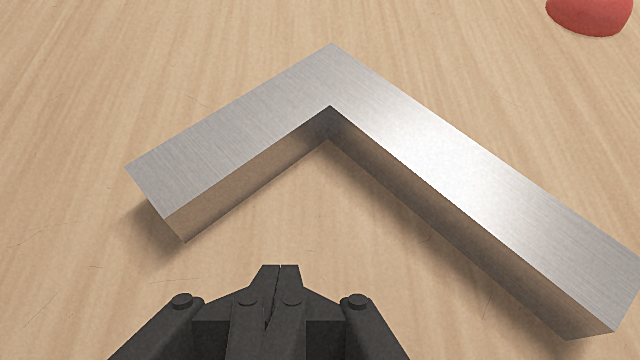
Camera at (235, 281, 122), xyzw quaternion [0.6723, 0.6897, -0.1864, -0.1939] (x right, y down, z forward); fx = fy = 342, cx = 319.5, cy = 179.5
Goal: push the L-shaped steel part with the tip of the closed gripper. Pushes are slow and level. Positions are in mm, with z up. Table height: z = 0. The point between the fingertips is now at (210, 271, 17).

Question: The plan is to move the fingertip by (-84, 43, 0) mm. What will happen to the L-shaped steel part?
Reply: It slides along with almost no turn.

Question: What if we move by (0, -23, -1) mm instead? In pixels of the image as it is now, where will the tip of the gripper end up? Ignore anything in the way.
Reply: (205, 289)

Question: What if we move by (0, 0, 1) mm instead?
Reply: (280, 288)
